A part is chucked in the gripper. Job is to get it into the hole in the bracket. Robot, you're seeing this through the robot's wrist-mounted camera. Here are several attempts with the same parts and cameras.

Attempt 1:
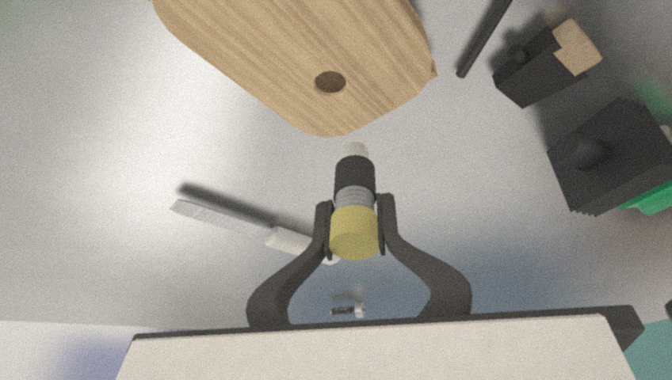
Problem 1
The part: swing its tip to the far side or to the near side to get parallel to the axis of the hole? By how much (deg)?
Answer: 11° to the near side
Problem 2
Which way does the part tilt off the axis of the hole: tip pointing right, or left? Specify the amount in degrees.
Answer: 2° right
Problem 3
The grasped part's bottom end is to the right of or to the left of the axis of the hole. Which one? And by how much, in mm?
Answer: 10 mm right
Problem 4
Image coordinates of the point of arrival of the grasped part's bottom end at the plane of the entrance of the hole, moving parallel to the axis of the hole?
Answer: (354, 131)

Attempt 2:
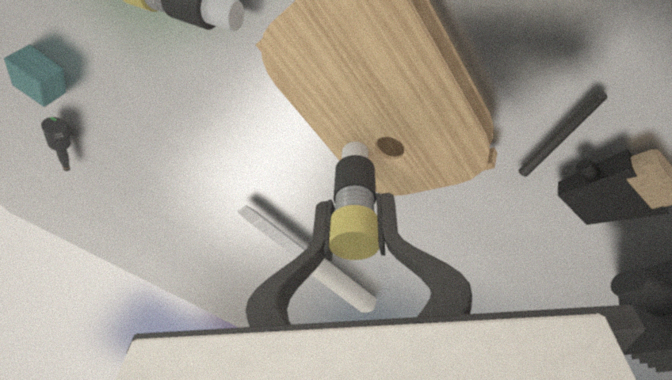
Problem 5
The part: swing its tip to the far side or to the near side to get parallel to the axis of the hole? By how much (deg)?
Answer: 10° to the near side
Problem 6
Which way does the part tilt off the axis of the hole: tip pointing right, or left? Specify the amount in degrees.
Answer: 18° left
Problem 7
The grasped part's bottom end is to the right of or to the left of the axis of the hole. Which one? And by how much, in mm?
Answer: 12 mm left
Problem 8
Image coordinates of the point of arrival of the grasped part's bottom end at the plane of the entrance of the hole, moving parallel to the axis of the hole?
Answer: (357, 147)

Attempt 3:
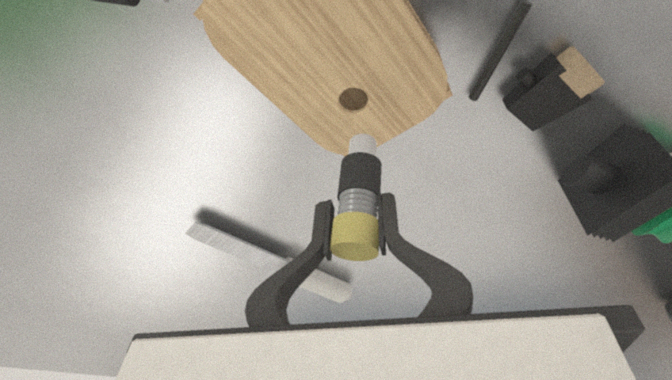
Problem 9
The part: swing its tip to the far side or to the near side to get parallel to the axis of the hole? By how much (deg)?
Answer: 10° to the far side
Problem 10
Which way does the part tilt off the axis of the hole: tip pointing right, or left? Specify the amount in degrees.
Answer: 4° right
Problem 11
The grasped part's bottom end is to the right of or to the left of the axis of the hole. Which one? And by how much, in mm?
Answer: 4 mm right
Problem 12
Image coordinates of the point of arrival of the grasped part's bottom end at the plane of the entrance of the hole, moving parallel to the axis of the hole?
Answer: (362, 124)

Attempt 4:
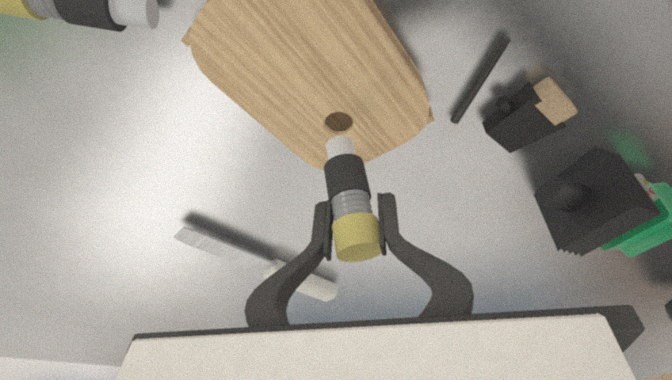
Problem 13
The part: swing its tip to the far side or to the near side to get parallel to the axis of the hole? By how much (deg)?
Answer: 8° to the far side
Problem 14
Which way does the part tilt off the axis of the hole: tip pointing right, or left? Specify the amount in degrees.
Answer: 10° left
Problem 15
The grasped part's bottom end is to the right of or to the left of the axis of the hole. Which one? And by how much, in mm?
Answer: 1 mm right
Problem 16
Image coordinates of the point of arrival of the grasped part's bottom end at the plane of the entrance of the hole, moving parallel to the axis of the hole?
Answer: (339, 129)

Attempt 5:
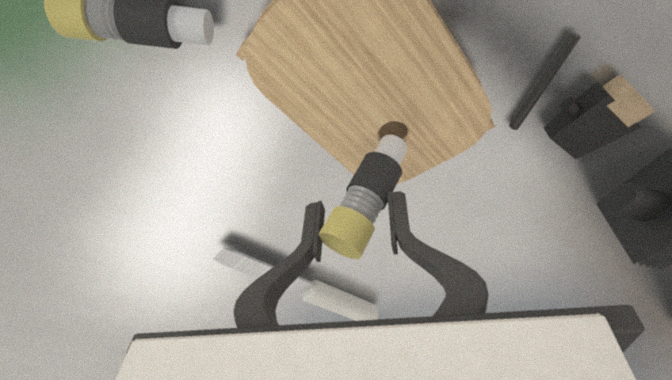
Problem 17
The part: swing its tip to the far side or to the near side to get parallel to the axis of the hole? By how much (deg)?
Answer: 9° to the far side
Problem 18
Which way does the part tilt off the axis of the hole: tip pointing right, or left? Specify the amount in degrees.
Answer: 28° right
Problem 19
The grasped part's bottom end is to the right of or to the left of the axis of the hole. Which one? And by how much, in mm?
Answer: 0 mm
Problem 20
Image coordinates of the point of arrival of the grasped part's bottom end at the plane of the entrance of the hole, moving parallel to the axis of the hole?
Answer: (393, 137)

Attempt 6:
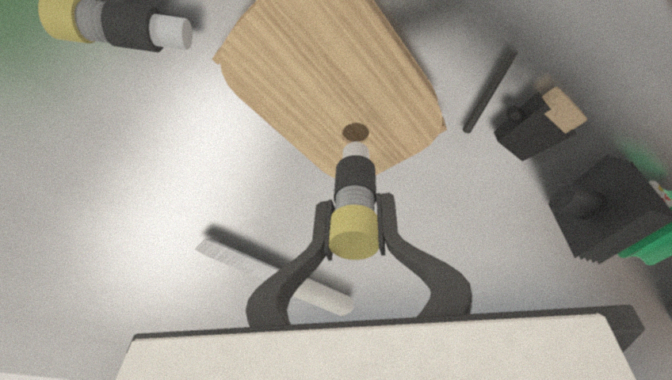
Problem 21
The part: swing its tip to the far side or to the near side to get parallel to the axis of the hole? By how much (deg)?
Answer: 0°
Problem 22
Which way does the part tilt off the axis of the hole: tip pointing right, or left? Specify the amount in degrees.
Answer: 0°
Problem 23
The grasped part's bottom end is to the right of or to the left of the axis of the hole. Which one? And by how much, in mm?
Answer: 0 mm
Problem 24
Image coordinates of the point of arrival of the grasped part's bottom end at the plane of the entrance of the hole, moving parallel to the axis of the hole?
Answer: (356, 134)

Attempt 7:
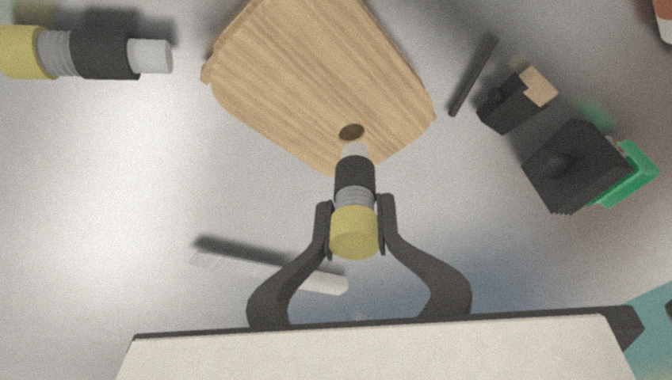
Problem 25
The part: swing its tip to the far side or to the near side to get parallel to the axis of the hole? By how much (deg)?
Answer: 8° to the near side
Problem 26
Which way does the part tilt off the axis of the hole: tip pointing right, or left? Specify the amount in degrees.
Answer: 10° right
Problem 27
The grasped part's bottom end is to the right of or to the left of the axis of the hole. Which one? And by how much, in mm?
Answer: 1 mm left
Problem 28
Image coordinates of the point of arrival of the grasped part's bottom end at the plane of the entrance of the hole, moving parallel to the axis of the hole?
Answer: (349, 131)

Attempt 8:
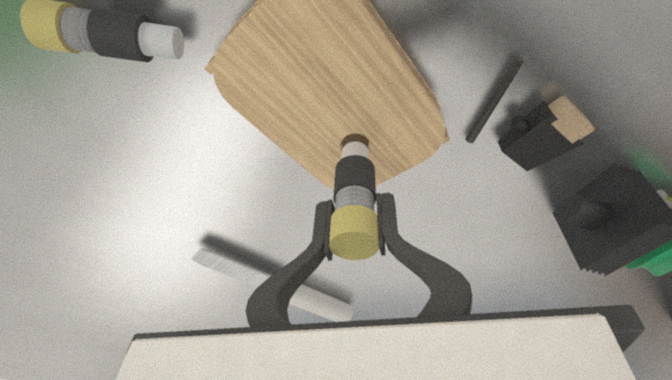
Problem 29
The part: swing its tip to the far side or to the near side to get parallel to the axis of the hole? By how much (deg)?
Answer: 0°
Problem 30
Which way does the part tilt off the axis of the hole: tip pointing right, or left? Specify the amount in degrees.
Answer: 0°
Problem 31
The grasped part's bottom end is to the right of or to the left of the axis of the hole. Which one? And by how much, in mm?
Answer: 0 mm
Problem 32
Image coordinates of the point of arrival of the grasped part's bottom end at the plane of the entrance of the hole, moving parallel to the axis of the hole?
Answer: (355, 145)
